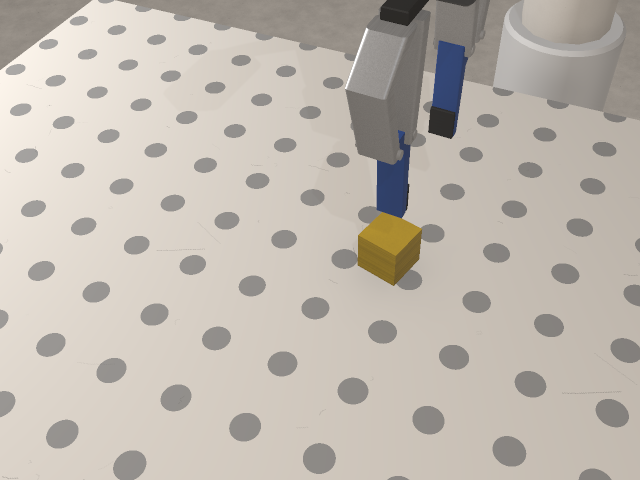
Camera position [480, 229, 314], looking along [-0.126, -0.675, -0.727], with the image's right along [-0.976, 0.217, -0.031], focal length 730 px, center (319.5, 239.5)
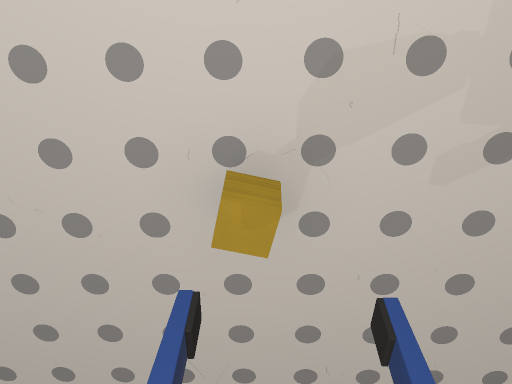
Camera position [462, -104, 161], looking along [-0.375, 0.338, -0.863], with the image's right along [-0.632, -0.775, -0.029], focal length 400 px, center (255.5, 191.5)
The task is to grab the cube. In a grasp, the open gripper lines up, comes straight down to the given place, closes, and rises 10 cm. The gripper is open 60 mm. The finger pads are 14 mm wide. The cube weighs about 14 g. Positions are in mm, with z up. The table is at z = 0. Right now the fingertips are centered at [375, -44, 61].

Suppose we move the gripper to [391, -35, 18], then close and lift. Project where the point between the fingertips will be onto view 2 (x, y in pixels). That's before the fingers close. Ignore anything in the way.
[244, 221]

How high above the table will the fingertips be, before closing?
18 mm

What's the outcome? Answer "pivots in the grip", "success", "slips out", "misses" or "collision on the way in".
success

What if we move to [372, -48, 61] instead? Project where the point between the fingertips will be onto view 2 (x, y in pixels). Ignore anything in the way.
[303, 308]

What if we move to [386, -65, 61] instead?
[318, 260]

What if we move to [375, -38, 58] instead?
[273, 310]

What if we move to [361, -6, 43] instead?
[235, 334]

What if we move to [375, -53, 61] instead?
[308, 296]

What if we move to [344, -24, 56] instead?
[294, 363]

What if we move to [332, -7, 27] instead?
[276, 338]

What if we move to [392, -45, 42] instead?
[260, 241]
